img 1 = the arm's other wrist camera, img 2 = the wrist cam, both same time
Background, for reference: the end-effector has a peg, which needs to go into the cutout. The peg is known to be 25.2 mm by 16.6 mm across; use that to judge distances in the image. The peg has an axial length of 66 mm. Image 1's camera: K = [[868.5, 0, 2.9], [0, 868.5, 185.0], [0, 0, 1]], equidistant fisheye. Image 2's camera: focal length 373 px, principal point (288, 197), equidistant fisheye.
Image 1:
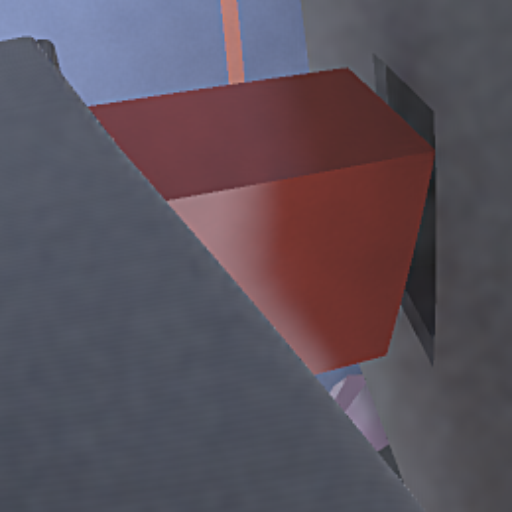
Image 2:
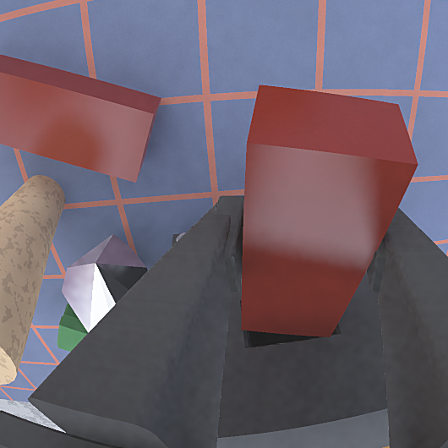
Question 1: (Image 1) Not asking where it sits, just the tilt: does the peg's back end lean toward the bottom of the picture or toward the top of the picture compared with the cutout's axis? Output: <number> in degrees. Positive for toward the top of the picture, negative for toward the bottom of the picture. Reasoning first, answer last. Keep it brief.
Tip at (370, 213)
10 mm back along its center line: (284, 231)
If it were straight, that would be at (277, 229)
The difference has a component of 2.9 px toward the bottom of the picture
At about 9.99 px/mm, that's 2.9 / 9.99 = 0.3 mm
Its back end leans asin(0.3 / 10) = 2° that way, so its tip points toward the top of the picture
Answer: -2
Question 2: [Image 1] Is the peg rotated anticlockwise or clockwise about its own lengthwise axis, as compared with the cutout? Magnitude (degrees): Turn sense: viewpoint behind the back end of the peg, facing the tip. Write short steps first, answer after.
Across its tip, its midline runs from (352, 305) to (388, 105)
Matched to the cutout, that would run from (362, 318) to (375, 95)
So it's rolled about 12° clockwise
Answer: 12° clockwise
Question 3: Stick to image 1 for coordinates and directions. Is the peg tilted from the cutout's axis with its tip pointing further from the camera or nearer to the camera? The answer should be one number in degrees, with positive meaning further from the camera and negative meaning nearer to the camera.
+16
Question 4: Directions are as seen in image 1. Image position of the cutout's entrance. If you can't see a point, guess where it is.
(406, 206)
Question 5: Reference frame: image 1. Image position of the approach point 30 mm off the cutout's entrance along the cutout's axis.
(122, 254)
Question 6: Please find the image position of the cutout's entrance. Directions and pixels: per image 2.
(288, 316)
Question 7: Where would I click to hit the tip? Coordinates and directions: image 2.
(287, 308)
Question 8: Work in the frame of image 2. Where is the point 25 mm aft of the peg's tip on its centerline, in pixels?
(298, 262)
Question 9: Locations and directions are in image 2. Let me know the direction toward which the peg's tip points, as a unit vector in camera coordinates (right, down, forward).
[-0.11, 0.68, 0.73]
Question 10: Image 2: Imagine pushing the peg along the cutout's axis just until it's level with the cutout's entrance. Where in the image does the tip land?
(287, 316)
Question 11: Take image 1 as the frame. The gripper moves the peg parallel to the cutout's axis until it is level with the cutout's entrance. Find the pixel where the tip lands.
(406, 207)
